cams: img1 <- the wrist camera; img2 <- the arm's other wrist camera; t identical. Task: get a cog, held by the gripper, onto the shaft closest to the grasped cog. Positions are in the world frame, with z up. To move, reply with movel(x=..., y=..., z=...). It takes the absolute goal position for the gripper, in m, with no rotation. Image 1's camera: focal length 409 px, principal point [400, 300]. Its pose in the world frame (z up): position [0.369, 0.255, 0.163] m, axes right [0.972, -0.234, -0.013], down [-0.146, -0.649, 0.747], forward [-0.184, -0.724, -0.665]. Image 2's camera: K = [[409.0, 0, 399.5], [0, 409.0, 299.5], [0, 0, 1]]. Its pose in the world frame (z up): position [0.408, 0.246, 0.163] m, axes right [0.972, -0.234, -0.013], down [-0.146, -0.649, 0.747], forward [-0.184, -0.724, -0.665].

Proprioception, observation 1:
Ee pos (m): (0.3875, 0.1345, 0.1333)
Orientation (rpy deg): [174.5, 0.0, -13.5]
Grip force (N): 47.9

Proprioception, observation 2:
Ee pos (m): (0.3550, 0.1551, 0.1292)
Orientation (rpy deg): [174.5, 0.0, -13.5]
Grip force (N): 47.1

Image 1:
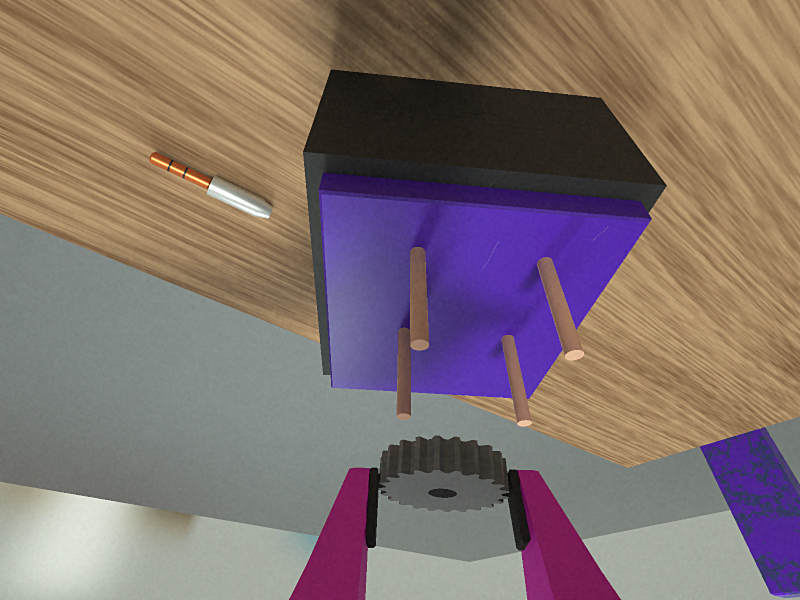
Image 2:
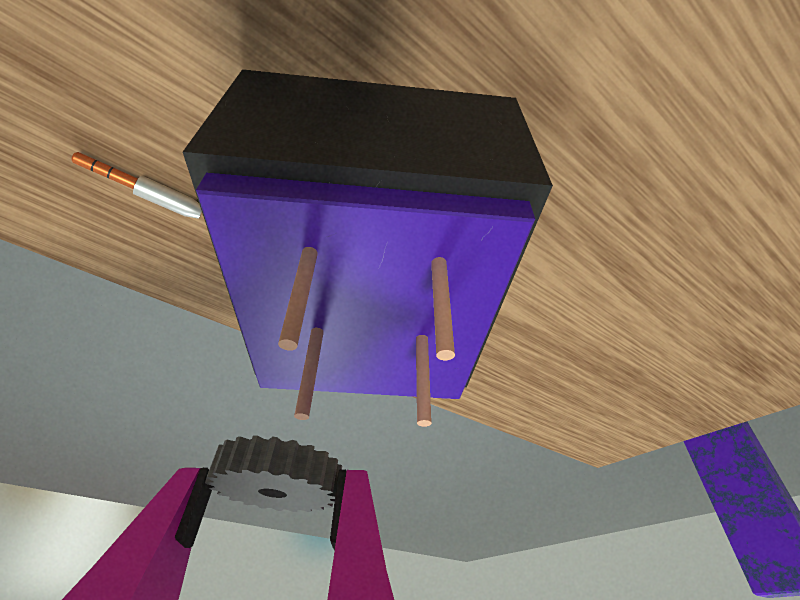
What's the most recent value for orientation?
[174.5, 0.0, -13.5]
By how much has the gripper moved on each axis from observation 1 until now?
(-0.0325, 0.0206, -0.0041)
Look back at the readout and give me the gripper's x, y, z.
(0.3550, 0.1551, 0.1292)
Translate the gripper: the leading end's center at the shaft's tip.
movel(x=0.3503, y=0.1567, z=0.0947)
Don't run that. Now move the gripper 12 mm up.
movel(x=0.3550, y=0.1551, z=0.1412)
